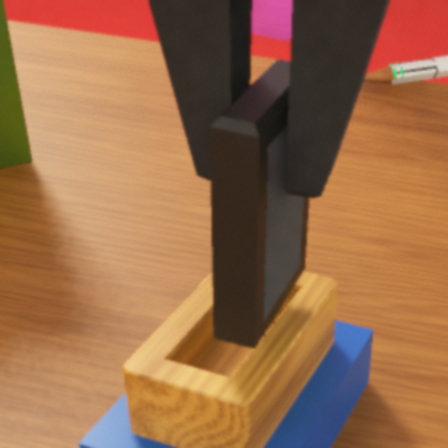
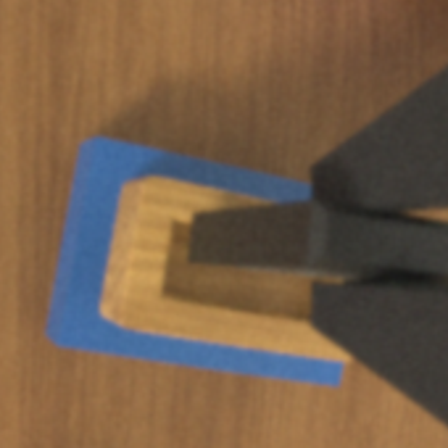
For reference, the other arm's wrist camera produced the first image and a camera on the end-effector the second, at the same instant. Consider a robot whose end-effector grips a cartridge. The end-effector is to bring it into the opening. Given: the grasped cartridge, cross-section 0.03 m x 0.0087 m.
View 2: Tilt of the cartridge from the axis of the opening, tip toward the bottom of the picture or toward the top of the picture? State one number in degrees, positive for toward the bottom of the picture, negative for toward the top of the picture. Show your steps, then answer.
Tip at (264, 247)
30 mm back along its center line: (349, 247)
If it were straight, that would be at (344, 254)
The difference has a component of 7.6 px toward the top of the picture
At about 6.79 px/mm, that's 7.6 / 6.79 = 1.1 mm
Its tail end leans asin(1.1 / 30) = 2° that way, so its tip points toward the bottom of the picture
Final answer: 2
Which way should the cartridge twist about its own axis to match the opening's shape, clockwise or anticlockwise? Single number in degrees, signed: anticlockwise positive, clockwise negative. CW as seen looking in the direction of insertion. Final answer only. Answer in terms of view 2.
-4
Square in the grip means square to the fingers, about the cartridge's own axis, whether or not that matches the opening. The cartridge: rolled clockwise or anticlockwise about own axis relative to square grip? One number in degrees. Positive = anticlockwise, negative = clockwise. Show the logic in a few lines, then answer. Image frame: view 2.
Across its tip, its midline runs from (262, 263) to (265, 231)
Square in the fingers, that would run from (264, 263) to (264, 231)
So it's rolled about 6° clockwise
Final answer: -6
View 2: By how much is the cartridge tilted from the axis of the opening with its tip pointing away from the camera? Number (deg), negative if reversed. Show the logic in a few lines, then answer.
Tip at (264, 247)
30 mm back along its center line: (349, 247)
If it were straight, that would be at (344, 254)
The difference has a component of 4.6 px further from the camera
At about 5.85 px/mm, that's 4.6 / 5.85 = 0.8 mm
Its tail end leans asin(0.8 / 30) = 2° that way, so its tip points nearer to the camera
Final answer: -2
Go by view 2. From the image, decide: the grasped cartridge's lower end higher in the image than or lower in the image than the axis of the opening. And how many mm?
5.0 mm higher
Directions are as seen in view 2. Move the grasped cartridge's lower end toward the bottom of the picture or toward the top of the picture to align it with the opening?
Down
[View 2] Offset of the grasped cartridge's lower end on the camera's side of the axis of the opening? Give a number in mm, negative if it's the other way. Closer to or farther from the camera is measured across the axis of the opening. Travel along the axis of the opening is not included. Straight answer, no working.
1.1
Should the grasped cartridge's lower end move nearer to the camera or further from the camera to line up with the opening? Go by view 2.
Further
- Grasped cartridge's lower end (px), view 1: (261, 307)
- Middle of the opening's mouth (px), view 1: (237, 320)
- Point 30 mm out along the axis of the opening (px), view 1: (234, 190)
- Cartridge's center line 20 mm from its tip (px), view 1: (263, 223)
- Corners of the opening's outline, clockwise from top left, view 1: (244, 272), (299, 287), (230, 375), (167, 358)
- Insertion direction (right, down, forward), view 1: [-0.06, 0.76, 0.64]
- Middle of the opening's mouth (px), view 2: (257, 273)
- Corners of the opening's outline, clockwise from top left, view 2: (175, 219), (344, 254), (332, 323), (162, 295)
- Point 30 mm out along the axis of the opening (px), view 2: (333, 286)
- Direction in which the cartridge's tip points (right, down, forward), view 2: [-0.24, 0.00, 0.97]
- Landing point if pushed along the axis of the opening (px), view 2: (255, 246)
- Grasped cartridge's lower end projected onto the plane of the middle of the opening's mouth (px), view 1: (261, 322)
